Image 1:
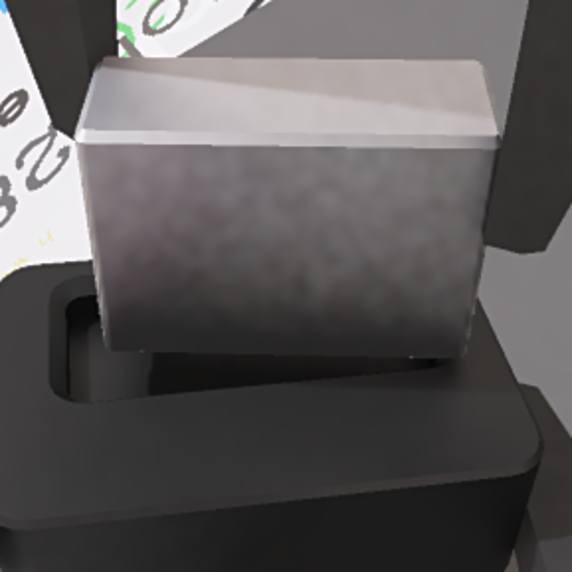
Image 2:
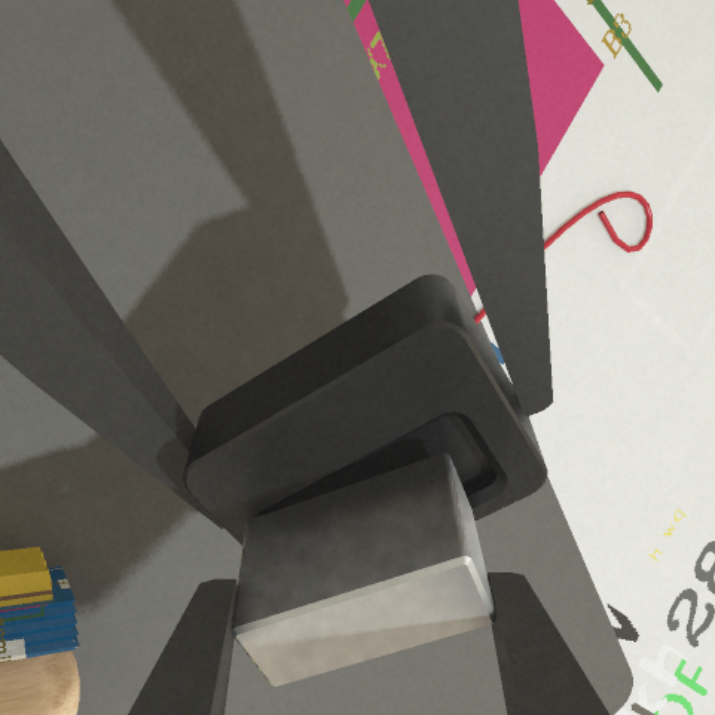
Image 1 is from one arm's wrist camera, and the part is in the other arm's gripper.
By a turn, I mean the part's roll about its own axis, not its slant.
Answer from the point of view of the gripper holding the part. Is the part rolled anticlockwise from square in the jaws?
yes

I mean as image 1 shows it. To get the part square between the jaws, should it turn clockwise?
yes

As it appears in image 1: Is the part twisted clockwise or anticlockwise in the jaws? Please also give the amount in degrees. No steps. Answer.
21 deg anticlockwise
